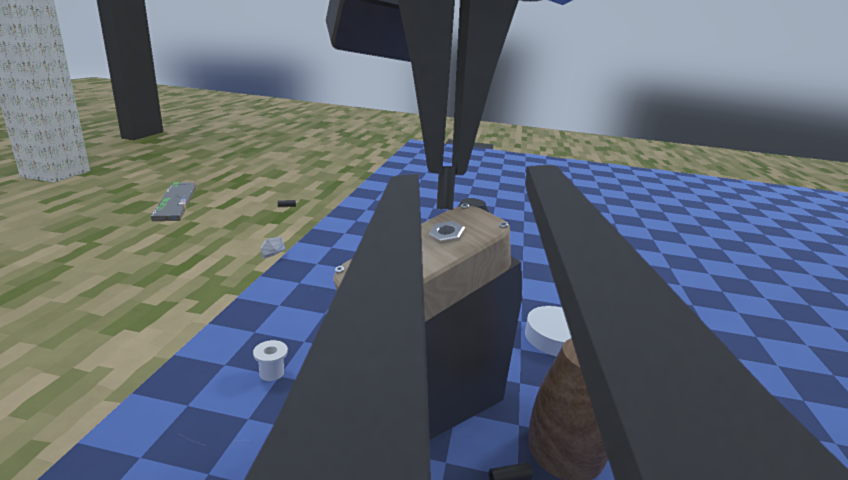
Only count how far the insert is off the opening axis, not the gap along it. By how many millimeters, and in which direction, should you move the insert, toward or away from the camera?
4 mm away from the camera
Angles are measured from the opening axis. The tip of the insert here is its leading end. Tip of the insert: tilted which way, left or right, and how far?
10° to the left
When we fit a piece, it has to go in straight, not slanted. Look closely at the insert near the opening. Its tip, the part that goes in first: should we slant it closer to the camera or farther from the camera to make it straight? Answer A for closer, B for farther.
B
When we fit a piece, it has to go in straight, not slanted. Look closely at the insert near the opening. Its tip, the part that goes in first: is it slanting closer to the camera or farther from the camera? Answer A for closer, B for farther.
A
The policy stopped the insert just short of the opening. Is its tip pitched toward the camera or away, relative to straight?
Its tip is pitched toward the camera.
